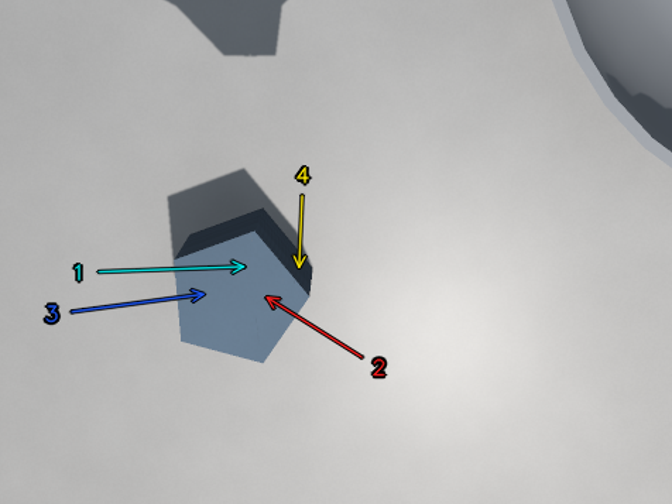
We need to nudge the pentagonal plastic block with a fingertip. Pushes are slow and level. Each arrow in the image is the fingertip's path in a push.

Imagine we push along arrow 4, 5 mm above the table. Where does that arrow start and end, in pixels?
From [302, 195] to [299, 267]

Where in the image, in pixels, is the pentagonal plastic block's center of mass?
[241, 284]

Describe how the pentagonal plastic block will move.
It slides, and turns clockwise by about 20° (seen from above).
